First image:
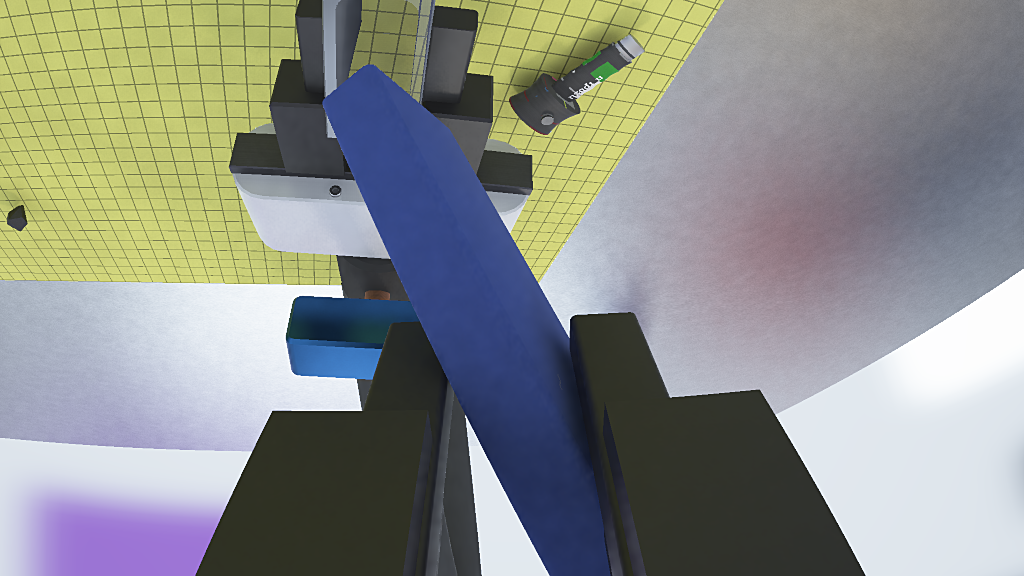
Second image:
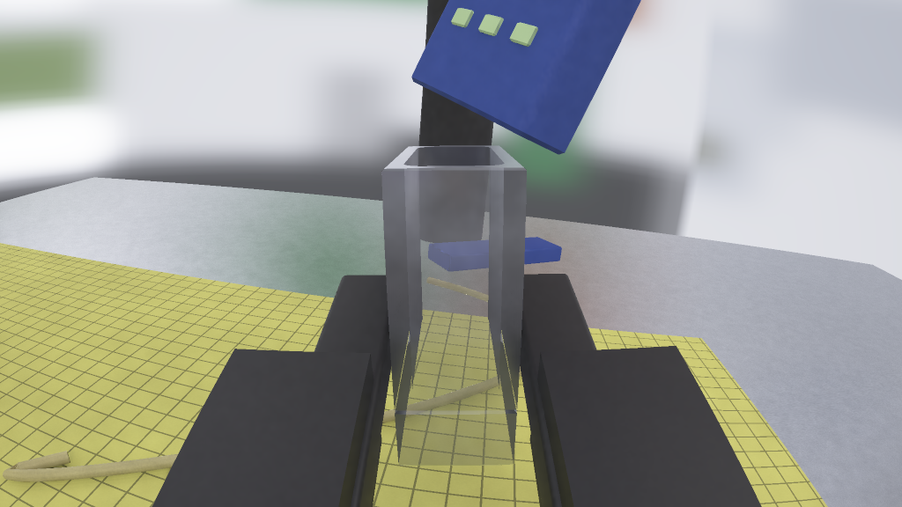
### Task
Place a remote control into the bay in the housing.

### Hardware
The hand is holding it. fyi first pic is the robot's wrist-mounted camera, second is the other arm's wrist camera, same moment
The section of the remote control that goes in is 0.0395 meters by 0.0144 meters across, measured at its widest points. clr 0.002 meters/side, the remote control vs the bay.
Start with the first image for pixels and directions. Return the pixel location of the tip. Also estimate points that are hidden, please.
(390, 116)

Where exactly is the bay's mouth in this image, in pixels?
(373, 72)

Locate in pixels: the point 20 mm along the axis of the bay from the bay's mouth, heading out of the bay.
(363, 131)

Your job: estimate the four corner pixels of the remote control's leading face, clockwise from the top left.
(322, 100), (367, 62), (447, 130), (409, 158)

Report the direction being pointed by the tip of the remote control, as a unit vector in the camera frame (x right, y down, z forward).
[-0.46, -0.83, 0.32]

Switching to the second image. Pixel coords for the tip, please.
(479, 113)

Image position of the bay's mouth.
(453, 154)

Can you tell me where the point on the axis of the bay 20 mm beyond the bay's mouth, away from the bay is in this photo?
(453, 62)

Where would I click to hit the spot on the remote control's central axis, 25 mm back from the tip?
(532, 7)

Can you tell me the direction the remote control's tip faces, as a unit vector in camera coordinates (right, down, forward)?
[-0.43, 0.86, 0.29]

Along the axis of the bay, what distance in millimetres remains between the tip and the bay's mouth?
9 mm

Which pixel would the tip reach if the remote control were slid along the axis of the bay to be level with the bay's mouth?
(479, 156)

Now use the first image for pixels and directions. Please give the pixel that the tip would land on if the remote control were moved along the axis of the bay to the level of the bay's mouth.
(394, 91)

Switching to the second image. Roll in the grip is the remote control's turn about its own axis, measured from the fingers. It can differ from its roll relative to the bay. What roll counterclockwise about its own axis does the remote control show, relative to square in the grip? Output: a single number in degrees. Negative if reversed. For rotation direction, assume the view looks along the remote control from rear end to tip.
23

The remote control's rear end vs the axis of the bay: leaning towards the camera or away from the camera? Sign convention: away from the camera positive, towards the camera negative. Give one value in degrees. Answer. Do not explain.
-1

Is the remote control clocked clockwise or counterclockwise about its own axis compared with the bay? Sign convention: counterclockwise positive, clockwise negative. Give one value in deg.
37

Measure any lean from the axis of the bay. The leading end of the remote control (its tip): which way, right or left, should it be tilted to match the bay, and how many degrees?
Right, 26°

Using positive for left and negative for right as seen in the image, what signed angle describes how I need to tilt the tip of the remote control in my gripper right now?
-26°

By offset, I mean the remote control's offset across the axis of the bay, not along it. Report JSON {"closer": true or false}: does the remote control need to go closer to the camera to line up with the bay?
{"closer": false}

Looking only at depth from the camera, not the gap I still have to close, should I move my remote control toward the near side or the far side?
Toward the far side.

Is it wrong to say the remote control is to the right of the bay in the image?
No
